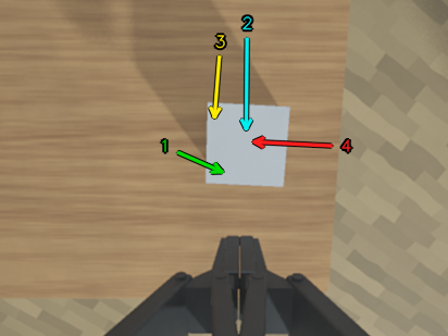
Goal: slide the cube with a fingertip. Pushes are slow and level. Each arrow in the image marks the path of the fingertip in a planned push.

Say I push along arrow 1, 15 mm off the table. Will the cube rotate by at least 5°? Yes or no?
Yes
